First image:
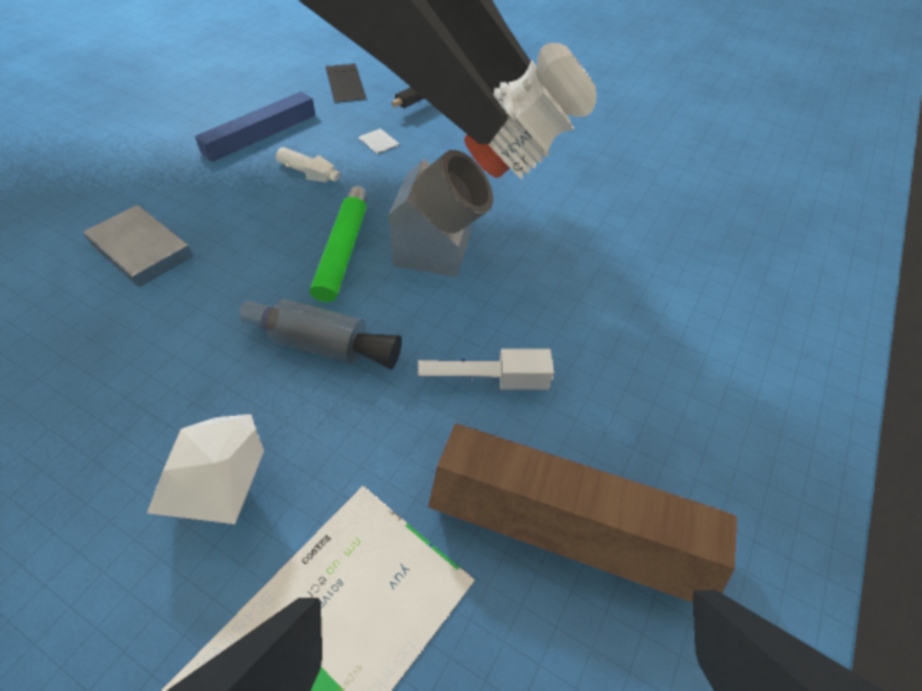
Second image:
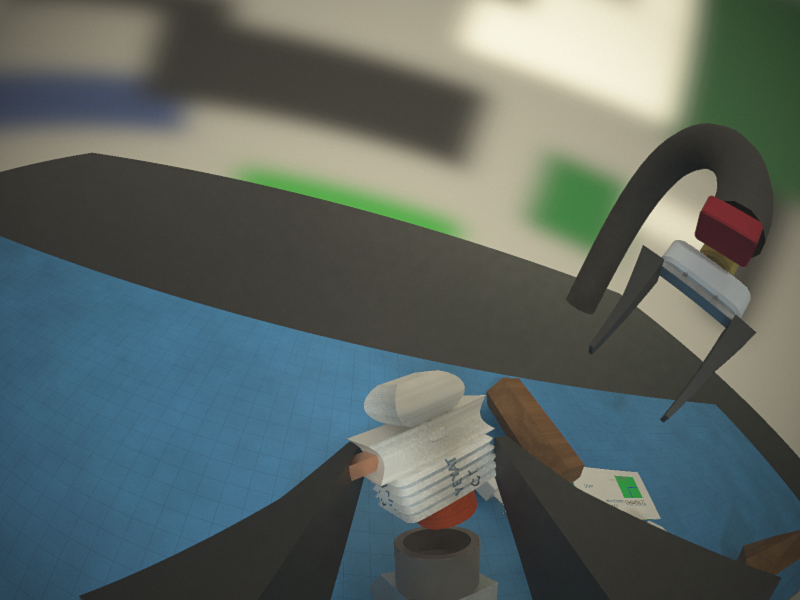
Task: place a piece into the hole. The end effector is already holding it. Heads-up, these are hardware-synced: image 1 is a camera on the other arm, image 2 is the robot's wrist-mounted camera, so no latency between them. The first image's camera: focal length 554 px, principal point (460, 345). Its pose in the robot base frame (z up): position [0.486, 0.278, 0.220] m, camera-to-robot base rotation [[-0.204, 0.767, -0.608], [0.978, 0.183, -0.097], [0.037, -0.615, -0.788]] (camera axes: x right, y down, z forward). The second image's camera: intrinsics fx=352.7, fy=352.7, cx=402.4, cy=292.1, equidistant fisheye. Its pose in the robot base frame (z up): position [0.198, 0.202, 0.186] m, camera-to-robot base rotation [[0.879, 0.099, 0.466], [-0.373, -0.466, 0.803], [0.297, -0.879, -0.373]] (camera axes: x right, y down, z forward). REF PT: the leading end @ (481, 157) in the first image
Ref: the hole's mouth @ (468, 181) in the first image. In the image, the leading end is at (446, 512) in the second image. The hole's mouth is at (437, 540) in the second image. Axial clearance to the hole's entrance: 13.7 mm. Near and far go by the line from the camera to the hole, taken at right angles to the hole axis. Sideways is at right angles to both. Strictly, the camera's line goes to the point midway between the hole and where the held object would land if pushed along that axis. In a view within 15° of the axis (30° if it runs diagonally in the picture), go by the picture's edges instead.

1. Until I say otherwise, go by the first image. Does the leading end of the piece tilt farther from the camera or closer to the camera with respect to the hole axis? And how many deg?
closer, 15.4°
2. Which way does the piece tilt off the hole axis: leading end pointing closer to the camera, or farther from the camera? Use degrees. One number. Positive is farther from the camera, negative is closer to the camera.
-15.4
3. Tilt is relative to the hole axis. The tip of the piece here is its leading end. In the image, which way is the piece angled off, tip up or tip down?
Tip down
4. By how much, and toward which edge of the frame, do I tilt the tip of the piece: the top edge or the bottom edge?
4.6° toward the top edge
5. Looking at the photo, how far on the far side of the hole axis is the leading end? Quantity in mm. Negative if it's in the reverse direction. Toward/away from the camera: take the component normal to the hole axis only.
-2.7
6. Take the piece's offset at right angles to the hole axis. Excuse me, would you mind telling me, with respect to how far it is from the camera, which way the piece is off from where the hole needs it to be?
Too near the camera
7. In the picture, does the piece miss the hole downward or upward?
It misses upward in the picture.
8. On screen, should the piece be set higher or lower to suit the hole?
lower
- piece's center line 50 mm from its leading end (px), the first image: (573, 72)
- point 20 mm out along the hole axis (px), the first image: (500, 156)
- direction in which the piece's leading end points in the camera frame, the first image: [-0.72, 0.53, 0.45]
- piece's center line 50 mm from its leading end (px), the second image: (409, 388)
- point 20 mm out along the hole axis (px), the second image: (436, 494)
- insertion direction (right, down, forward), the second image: [0.03, 0.97, -0.26]
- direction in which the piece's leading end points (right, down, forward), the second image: [0.27, 0.95, -0.13]
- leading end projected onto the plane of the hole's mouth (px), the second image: (447, 544)
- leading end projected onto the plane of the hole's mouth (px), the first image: (460, 174)
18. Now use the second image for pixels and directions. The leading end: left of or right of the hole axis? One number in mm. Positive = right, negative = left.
3.8
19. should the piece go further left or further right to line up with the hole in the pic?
further left
